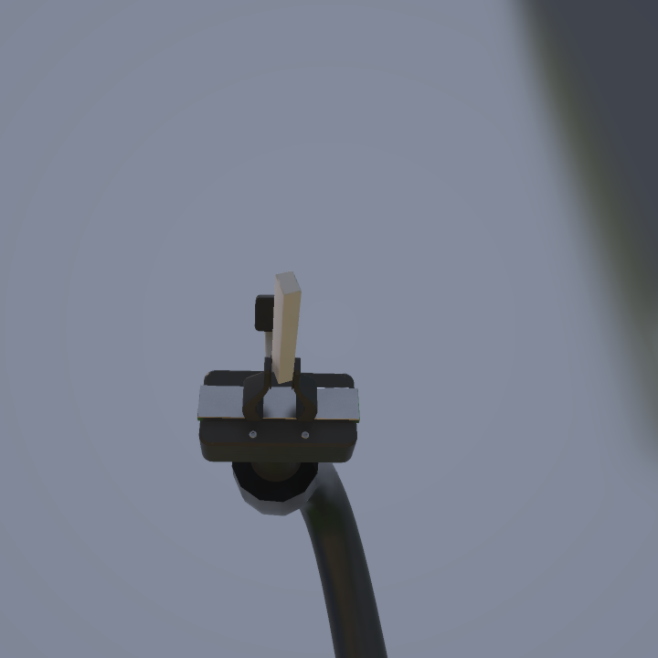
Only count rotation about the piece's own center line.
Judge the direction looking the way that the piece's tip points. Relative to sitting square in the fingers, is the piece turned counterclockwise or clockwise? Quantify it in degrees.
Clockwise, 19°
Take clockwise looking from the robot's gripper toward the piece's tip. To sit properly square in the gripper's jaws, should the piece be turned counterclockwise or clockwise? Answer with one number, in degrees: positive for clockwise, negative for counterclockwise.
-19
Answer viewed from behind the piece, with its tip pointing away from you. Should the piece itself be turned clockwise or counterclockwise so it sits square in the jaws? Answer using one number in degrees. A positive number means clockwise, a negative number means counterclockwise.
-19
